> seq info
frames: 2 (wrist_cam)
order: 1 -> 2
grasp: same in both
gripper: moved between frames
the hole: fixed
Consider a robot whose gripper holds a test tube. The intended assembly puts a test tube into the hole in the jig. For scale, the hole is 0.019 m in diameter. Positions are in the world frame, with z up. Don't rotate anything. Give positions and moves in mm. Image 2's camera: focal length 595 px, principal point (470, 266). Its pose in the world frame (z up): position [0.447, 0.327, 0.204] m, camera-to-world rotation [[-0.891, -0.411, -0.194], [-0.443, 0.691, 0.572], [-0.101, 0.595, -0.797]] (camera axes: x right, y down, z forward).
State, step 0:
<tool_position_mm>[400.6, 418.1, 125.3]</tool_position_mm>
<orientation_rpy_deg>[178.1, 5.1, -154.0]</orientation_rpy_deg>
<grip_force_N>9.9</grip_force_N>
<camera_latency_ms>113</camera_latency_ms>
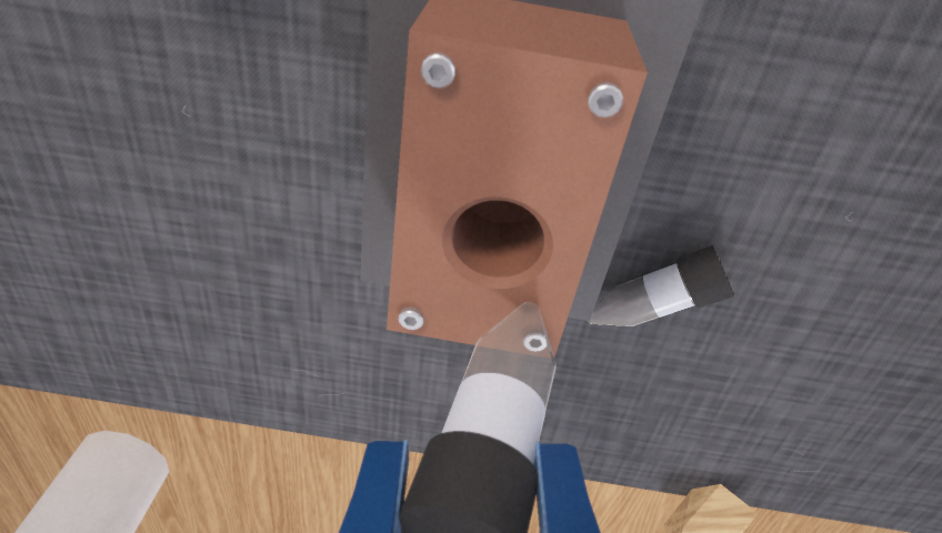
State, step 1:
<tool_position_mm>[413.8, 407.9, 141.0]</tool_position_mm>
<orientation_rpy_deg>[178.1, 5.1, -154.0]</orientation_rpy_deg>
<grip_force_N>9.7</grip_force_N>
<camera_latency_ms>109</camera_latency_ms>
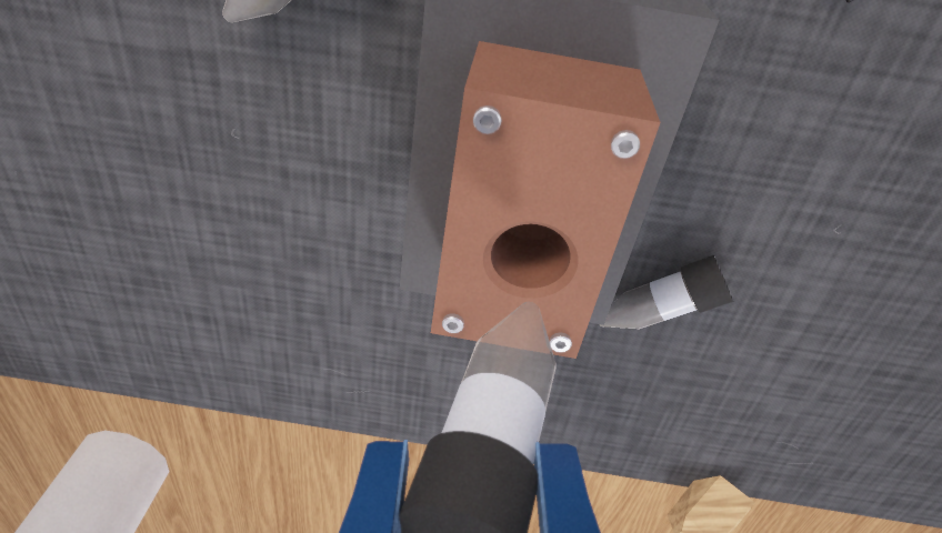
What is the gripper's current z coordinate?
141.0
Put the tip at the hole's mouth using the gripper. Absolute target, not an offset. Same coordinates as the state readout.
[414.5, 407.4, 124.8]
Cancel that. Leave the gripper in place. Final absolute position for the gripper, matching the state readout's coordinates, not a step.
[413.8, 407.9, 141.0]
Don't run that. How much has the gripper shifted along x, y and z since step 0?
[13.2, -10.2, 15.7]
